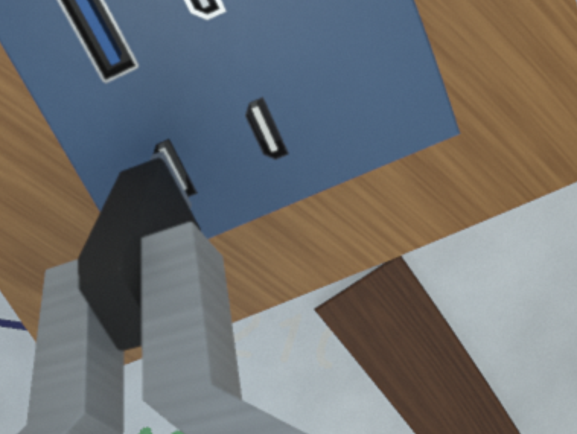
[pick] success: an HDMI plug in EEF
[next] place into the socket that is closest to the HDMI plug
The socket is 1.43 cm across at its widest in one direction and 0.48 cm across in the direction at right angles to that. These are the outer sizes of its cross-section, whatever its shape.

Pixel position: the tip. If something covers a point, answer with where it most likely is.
(168, 180)

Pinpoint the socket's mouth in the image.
(173, 171)

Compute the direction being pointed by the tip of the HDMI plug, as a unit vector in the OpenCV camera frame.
[0.21, -0.59, 0.78]

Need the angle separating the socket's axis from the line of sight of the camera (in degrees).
23.6

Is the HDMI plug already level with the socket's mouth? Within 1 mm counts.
No

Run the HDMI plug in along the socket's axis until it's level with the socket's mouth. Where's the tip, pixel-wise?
(168, 166)

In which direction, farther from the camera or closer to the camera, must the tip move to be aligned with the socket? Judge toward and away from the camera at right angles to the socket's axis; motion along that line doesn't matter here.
Farther

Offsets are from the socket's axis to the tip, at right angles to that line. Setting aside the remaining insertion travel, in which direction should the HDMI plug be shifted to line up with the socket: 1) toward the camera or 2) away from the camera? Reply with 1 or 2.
2

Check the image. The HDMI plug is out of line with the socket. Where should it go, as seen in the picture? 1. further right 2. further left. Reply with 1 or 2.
1

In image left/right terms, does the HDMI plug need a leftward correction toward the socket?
No

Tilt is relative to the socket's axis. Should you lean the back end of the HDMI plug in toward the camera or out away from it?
toward

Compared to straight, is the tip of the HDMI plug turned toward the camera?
Yes

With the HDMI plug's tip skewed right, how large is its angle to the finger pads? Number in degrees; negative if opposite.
0.0

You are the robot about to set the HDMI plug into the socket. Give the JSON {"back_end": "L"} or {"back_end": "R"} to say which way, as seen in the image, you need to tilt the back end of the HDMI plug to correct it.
{"back_end": "R"}

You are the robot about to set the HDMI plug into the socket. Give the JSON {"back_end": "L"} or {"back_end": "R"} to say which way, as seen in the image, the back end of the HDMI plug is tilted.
{"back_end": "L"}
